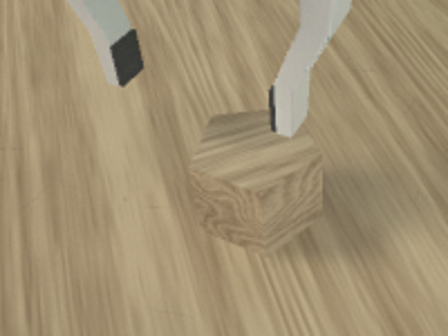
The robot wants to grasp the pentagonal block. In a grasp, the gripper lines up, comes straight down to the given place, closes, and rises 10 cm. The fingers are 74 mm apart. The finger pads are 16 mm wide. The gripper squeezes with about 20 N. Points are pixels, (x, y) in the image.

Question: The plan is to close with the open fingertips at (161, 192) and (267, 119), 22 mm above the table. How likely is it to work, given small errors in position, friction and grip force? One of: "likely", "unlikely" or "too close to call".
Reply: unlikely
